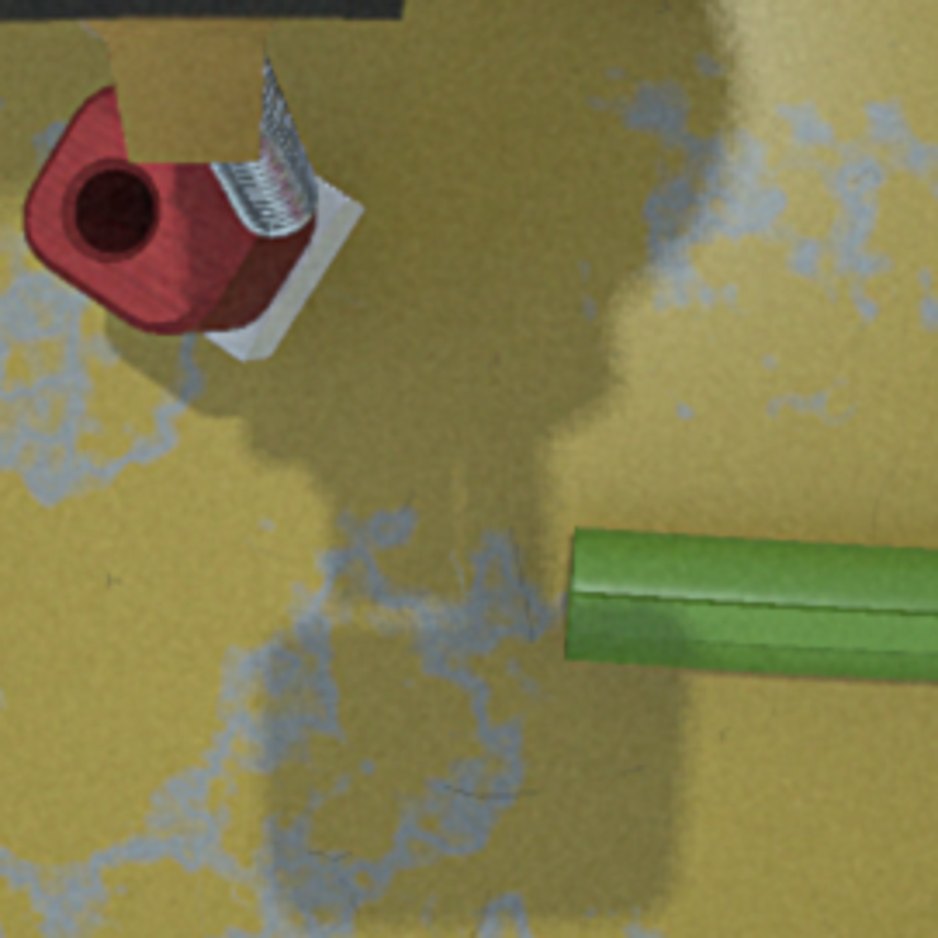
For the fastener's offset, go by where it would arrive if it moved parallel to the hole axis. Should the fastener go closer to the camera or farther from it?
Farther

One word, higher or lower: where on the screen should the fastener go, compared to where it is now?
lower

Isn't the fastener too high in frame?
Yes

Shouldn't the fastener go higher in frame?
No

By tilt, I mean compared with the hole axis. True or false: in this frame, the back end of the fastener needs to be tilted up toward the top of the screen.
False
